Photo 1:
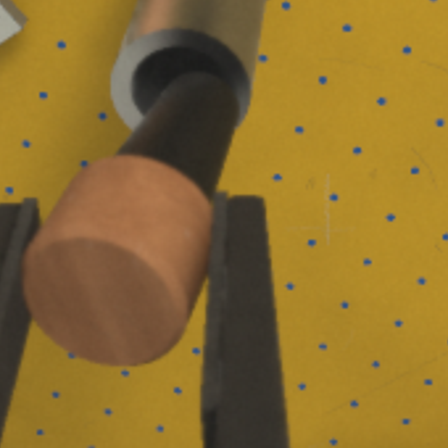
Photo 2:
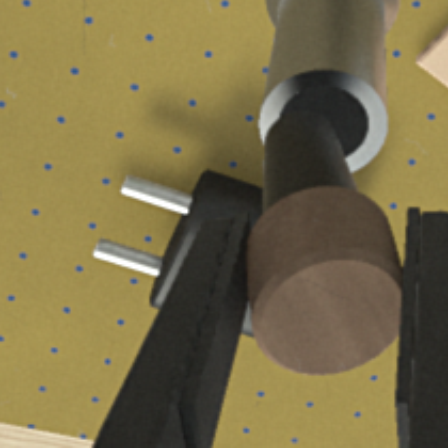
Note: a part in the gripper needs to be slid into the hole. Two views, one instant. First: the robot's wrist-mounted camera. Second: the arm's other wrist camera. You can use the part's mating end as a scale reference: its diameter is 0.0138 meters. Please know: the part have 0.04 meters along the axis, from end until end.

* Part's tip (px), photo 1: (201, 106)
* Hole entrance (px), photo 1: (180, 90)
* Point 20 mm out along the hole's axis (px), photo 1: (158, 175)
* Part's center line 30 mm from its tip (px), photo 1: (129, 244)
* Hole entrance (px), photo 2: (323, 124)
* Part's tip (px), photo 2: (300, 140)
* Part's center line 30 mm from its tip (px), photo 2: (323, 266)
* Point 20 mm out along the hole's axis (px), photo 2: (318, 201)
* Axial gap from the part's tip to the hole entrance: 4.1 mm
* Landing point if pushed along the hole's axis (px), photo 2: (301, 126)
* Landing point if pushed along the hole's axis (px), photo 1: (205, 90)

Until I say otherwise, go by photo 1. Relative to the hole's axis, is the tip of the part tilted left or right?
Right

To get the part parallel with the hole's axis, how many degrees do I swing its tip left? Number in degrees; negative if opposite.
9

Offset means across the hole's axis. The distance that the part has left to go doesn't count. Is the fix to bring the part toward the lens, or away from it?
Away from the lens, 0.9 mm.

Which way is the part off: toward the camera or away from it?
Toward the camera, 0.9 mm.
